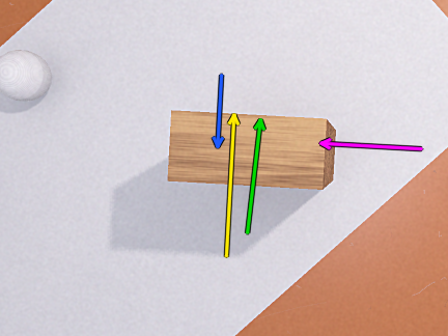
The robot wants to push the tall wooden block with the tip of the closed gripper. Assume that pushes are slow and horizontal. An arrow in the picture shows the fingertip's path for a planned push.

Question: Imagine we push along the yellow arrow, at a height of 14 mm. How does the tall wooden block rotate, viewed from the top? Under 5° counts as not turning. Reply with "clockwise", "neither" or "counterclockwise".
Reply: clockwise
